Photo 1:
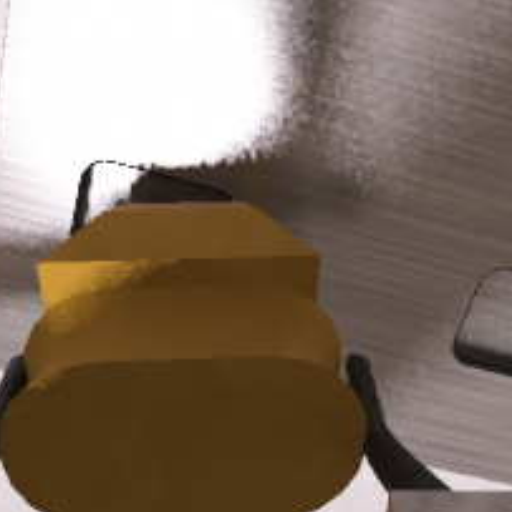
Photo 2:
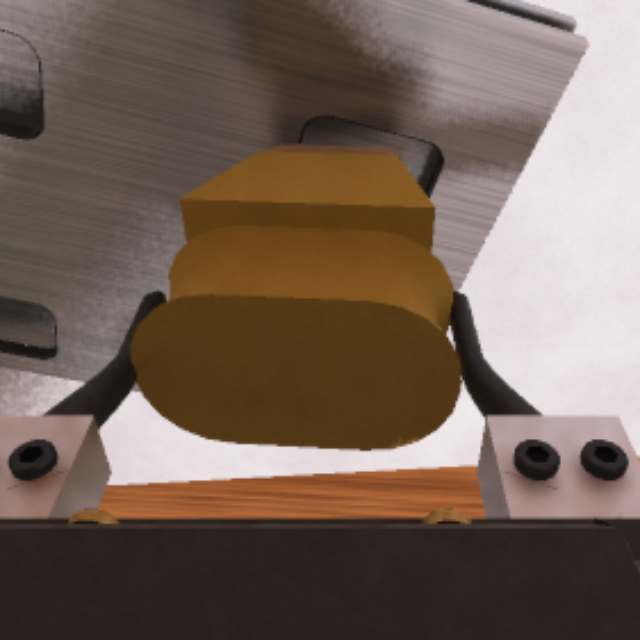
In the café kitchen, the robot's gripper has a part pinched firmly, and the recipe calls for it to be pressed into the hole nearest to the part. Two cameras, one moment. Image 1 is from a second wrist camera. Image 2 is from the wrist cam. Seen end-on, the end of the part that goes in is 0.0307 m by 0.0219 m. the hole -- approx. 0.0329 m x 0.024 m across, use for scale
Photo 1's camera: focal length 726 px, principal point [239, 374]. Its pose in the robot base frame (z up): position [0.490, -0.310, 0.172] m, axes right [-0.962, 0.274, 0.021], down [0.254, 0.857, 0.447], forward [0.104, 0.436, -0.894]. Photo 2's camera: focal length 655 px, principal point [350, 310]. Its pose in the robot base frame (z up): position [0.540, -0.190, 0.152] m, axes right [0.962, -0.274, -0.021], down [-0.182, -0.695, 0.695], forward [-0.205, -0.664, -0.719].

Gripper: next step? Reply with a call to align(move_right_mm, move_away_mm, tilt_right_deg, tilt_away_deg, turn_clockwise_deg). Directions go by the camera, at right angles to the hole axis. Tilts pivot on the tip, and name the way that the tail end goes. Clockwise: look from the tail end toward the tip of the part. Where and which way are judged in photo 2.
align(7.2, 1.3, 3, 8, 16)

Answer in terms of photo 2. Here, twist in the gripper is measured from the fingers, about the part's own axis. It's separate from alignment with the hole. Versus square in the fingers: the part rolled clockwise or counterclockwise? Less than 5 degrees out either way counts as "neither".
neither
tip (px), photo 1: [183, 250]
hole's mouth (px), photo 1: [152, 231]
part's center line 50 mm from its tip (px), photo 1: [185, 387]
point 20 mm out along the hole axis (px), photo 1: [143, 259]
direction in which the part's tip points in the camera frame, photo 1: [-0.07, -0.56, 0.82]
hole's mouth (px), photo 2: [364, 175]
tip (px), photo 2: [333, 189]
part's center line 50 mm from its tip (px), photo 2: [306, 319]
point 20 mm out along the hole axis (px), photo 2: [364, 225]
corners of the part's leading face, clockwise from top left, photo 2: [267, 144], [399, 148], [395, 231], [273, 226]
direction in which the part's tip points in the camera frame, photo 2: [0.07, -0.59, 0.81]
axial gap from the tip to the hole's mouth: 8.5 mm
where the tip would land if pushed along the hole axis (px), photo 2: [335, 169]
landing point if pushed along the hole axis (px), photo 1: [185, 238]
